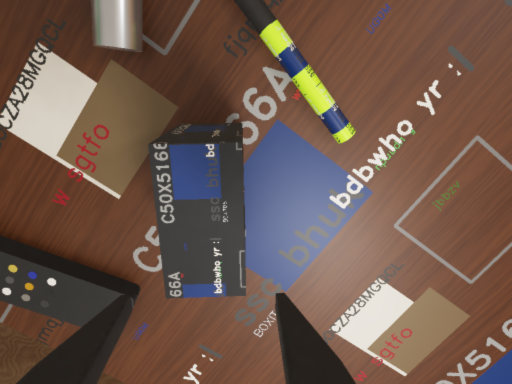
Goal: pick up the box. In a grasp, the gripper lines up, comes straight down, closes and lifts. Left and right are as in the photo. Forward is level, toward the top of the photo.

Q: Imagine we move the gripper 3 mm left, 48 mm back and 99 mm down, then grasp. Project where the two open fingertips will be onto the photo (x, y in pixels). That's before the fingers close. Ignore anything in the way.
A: (177, 274) and (259, 273)

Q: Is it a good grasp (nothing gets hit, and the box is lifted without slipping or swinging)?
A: No.

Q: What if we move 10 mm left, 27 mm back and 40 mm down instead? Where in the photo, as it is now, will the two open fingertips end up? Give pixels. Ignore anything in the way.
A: (142, 299) and (250, 297)

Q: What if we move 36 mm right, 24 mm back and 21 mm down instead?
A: (219, 315) and (339, 313)
